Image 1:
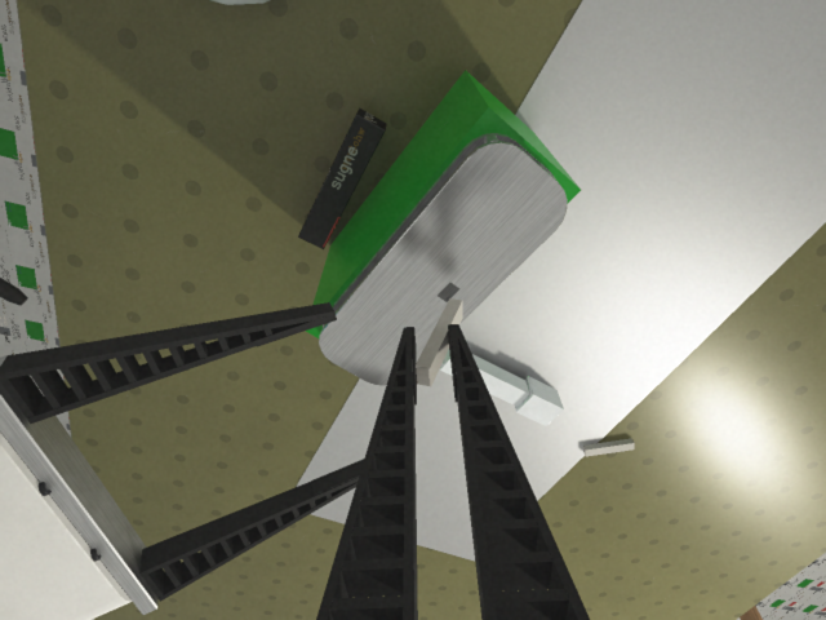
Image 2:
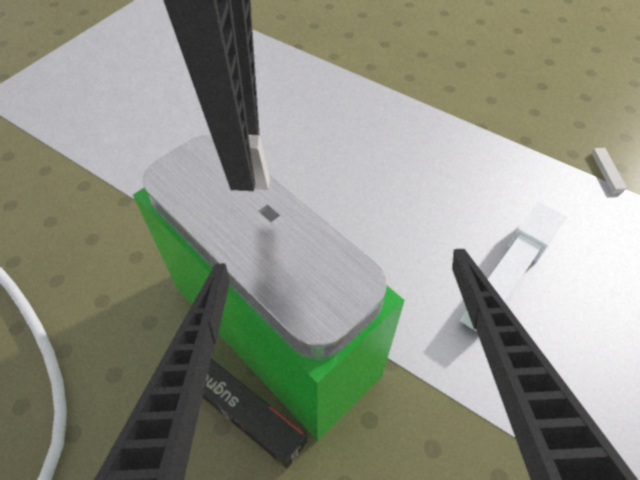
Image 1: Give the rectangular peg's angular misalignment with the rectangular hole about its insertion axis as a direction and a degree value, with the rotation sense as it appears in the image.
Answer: anticlockwise 42 deg
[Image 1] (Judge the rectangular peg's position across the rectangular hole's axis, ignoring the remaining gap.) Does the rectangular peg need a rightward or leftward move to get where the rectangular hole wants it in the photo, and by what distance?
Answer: Leftward, 2.4 mm
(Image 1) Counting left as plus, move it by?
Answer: 2.4 mm
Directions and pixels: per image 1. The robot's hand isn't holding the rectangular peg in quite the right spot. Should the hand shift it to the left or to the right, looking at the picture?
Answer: It should shift it to the left.
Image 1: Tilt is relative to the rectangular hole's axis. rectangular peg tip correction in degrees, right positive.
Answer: -20
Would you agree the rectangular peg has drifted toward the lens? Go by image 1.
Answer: Yes
